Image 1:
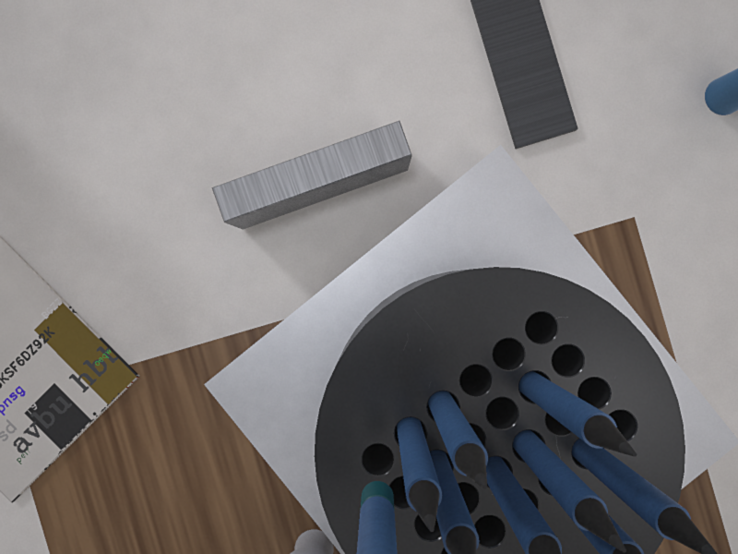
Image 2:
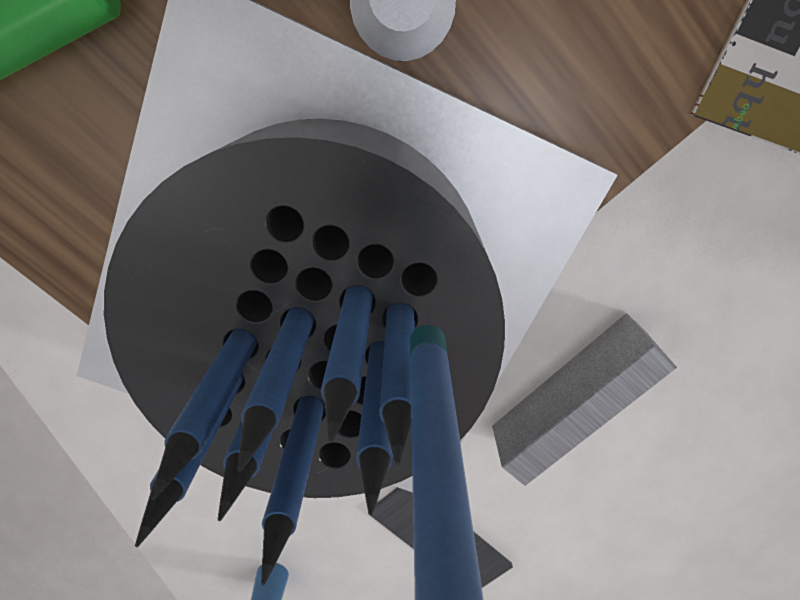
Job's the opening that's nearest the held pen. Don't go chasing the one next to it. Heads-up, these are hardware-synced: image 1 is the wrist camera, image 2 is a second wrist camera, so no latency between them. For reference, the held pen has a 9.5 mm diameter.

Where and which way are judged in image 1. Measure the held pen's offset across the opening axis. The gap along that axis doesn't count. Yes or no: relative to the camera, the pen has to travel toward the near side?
No
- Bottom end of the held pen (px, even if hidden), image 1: (377, 495)
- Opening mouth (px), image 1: (377, 459)
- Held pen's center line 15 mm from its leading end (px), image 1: (377, 518)
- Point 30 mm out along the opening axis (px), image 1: (378, 492)
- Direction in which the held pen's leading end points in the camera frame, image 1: [0.01, -0.01, 1.00]
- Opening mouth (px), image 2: (419, 280)
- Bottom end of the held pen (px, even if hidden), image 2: (427, 339)
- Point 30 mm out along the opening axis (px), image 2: (421, 317)
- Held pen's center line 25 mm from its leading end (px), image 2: (431, 387)
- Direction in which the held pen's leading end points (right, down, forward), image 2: [0.00, -0.39, 0.92]
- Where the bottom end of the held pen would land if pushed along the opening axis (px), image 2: (423, 286)
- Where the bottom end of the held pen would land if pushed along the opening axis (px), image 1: (377, 452)
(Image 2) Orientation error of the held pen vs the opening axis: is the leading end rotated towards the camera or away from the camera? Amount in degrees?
0.5° away
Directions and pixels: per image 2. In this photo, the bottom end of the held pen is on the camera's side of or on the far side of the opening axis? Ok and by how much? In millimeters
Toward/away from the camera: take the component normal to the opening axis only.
2.3 mm to the far side
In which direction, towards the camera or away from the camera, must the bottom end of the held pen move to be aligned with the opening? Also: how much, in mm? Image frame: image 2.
2.3 mm towards
